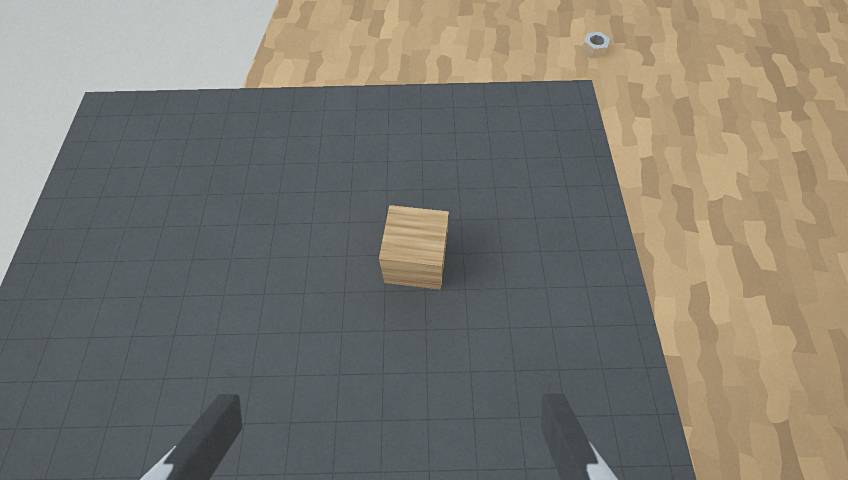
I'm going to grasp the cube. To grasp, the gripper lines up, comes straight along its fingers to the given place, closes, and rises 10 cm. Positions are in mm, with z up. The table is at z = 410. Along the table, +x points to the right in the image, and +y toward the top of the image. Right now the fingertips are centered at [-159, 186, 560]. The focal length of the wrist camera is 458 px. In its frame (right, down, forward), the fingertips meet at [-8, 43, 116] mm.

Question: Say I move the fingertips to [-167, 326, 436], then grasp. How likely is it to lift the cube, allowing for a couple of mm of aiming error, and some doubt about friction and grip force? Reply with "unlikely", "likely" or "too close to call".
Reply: too close to call

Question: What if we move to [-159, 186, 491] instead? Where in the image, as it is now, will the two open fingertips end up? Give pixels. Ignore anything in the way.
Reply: [306, 434] and [502, 434]

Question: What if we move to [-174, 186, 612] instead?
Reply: [24, 366] and [518, 365]

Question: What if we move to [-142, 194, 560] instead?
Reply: [312, 378] and [603, 377]
